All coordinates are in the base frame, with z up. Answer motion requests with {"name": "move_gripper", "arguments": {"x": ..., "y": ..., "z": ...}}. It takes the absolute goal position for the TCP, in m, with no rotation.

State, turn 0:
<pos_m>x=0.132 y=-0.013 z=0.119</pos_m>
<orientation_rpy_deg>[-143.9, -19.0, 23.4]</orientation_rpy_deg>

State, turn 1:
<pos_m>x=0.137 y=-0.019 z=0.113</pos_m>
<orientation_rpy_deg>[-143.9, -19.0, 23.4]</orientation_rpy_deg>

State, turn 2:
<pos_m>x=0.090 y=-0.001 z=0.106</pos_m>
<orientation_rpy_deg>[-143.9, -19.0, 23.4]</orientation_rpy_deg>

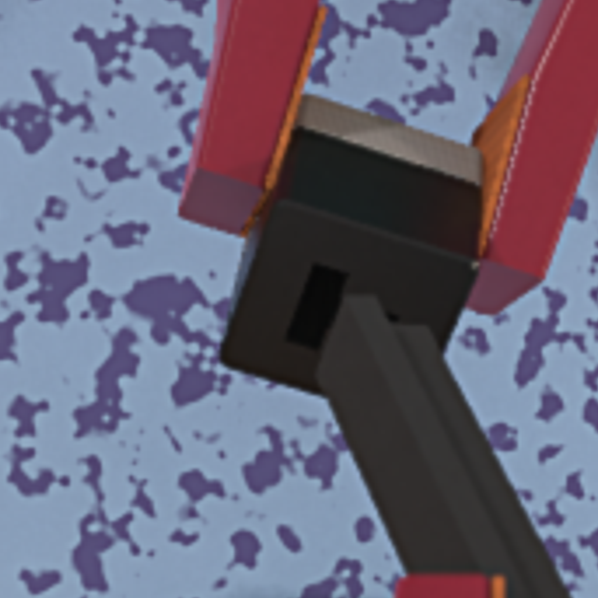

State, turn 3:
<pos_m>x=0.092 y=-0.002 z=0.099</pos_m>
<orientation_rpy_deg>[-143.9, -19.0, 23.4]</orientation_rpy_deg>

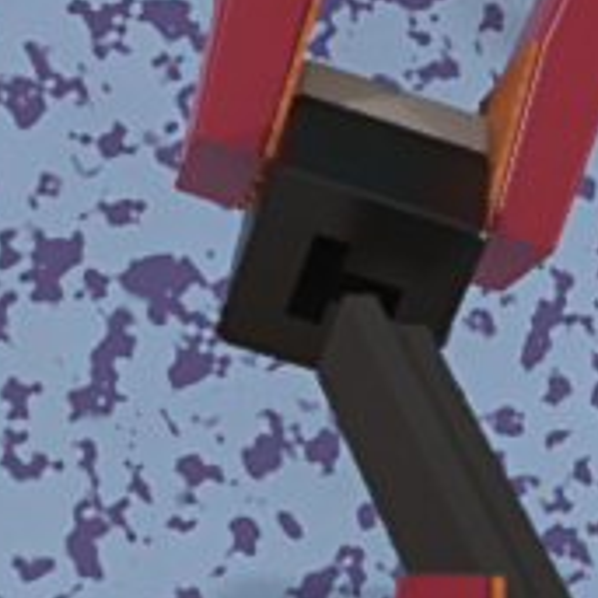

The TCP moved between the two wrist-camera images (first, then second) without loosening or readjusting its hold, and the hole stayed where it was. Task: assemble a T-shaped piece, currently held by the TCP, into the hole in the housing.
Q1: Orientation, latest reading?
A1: [-143.9, -19.0, 23.4]
